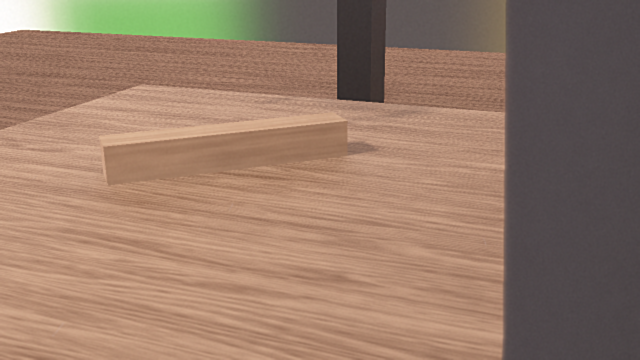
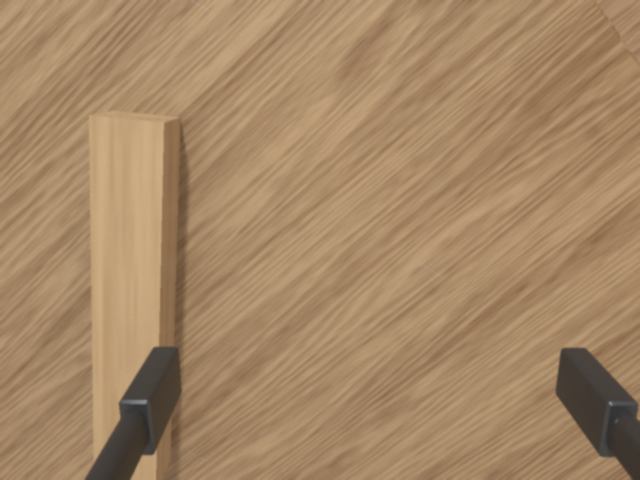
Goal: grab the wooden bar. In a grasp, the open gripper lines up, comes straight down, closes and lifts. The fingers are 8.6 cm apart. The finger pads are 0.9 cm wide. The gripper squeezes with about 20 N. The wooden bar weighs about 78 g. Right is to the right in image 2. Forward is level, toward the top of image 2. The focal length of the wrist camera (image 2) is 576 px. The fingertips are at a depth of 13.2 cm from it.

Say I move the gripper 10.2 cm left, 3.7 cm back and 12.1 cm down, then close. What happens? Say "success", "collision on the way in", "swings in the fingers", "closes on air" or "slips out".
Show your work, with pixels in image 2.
Open fingertips: [24, 309] and [215, 309]
Their height above the table: 0.9 cm
Way in: clear.
The fingers overlap it by 1.7 cm from their tips.
Width at the pads: 2.8 cm
Once gripped, the pads press on it head-on.
Weight: about 78 g
Center of mass: [135, 312], 0.1 cm horizontally from the middle of where it's gripped
The pads can hold that.
Answer: success
